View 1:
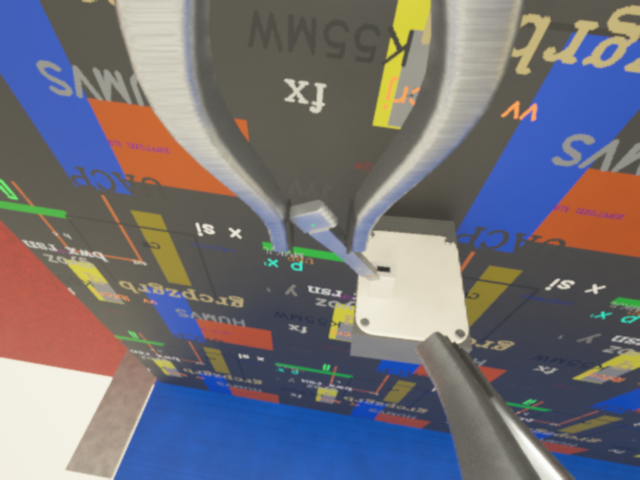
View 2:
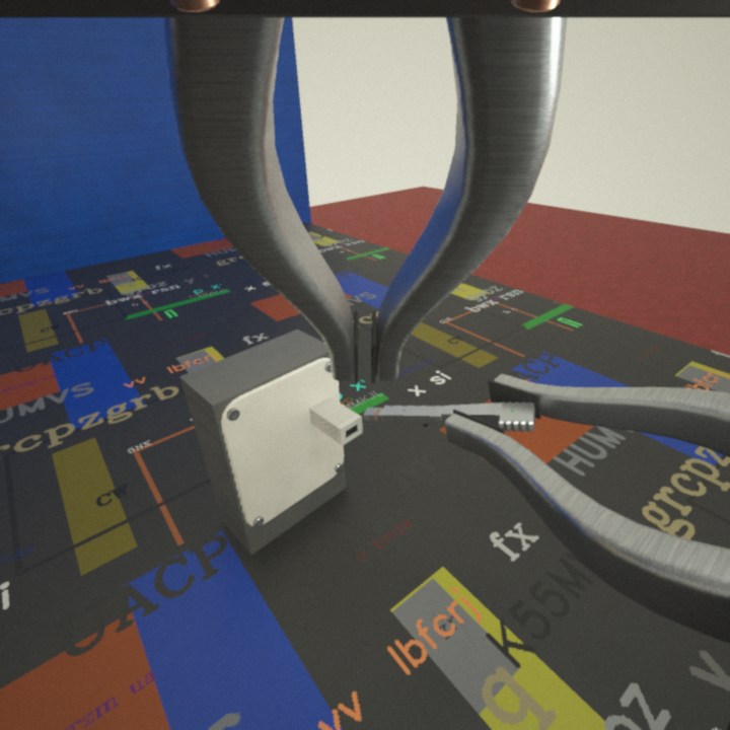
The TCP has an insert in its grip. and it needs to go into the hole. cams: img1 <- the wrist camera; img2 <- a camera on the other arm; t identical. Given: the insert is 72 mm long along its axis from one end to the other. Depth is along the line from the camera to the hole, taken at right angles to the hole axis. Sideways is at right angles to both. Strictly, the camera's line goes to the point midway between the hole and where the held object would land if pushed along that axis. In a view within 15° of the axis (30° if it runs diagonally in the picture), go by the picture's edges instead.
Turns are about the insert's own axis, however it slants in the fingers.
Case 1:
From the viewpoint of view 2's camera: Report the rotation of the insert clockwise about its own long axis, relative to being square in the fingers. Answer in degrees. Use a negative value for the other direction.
6

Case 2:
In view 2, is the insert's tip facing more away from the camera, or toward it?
Away
